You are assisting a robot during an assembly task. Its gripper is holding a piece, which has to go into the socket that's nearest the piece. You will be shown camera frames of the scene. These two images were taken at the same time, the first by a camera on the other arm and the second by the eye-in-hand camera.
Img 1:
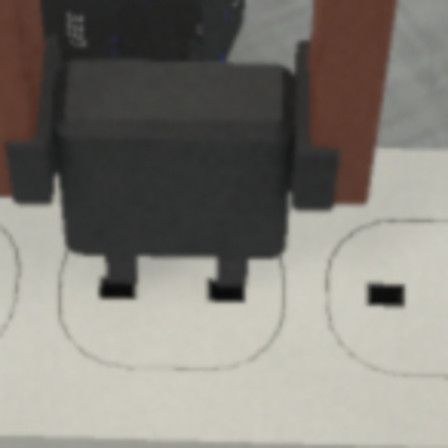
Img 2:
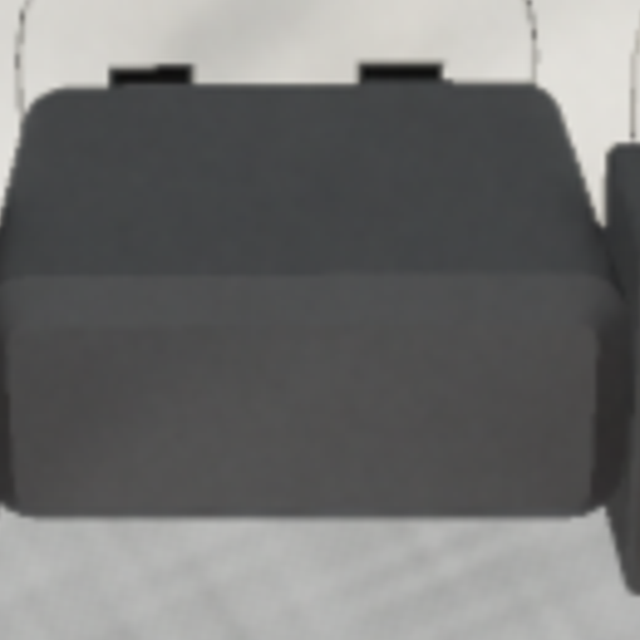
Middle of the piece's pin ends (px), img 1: (177, 277)
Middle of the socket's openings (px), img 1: (171, 289)
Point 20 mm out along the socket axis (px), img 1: (170, 234)
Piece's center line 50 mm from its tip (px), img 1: (174, 115)
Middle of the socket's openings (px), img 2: (275, 91)
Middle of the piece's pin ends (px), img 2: (288, 101)
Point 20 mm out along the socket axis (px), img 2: (278, 192)
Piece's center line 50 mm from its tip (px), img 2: (297, 370)
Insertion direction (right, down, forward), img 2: [0.06, -0.41, 0.91]
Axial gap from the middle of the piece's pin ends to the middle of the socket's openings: 3 mm
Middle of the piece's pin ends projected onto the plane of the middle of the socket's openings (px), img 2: (287, 85)
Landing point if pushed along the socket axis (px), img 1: (177, 286)
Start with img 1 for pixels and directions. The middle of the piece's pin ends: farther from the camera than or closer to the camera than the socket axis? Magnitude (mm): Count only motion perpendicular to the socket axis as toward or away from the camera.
Farther, 1 mm
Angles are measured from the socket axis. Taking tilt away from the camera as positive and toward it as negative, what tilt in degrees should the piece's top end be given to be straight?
-3.2°
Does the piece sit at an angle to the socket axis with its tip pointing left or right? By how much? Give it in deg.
Right, 0.1°
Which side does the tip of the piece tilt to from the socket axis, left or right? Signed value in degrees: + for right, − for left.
+0.1
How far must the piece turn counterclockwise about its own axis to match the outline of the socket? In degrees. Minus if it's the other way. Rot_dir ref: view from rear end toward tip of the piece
-0.1
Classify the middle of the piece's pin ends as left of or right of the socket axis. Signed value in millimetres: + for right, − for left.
+1
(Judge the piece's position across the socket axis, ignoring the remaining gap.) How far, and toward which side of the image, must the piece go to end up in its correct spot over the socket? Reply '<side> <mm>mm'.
left 1mm
